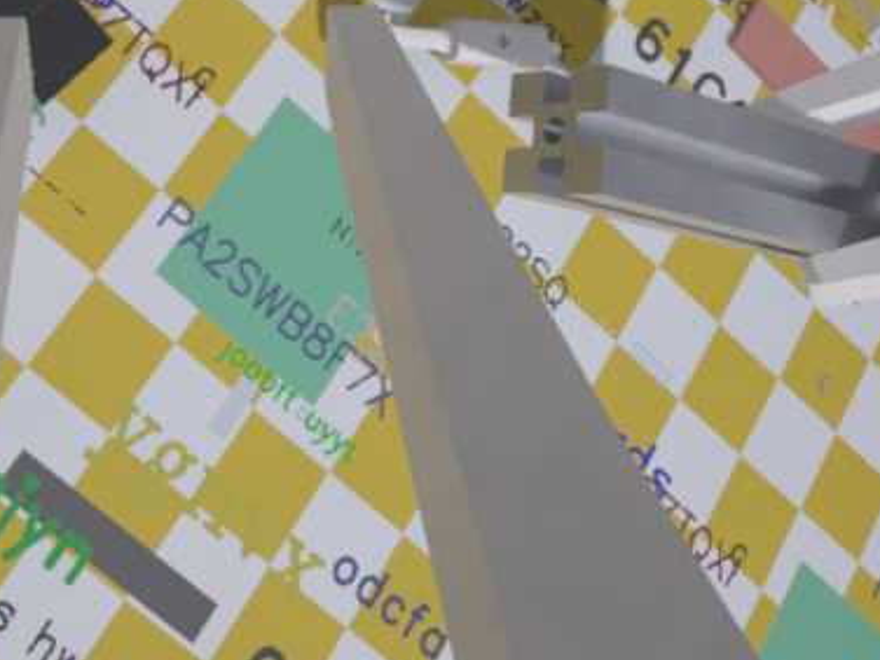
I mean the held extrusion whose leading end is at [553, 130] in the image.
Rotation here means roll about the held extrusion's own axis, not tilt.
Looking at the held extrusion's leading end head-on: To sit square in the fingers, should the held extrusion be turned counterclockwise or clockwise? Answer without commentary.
Counterclockwise

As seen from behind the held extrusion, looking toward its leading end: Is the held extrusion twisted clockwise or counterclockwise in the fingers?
Counterclockwise
